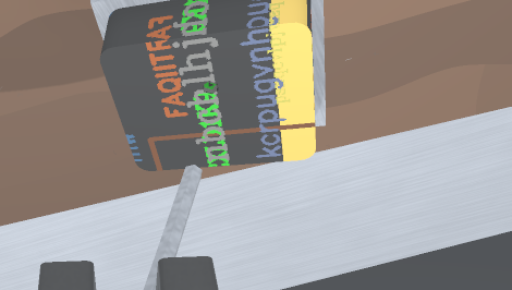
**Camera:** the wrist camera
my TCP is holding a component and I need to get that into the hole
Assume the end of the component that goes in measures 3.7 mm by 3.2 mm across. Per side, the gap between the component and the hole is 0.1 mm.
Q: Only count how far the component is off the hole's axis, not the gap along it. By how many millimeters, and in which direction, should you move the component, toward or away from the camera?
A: 9 mm away from the camera

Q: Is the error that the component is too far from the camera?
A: No

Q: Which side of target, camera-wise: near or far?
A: Near.

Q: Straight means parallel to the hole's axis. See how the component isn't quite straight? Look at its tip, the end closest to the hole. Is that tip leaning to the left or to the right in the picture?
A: Right

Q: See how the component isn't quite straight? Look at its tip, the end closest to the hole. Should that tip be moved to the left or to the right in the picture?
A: Left

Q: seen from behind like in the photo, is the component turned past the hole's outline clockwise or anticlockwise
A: clockwise

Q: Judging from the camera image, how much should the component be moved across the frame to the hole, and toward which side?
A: 2 mm toward the right

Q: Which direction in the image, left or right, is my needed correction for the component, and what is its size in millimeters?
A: Right, 2 mm

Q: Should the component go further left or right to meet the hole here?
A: right

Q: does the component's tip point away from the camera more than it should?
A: yes
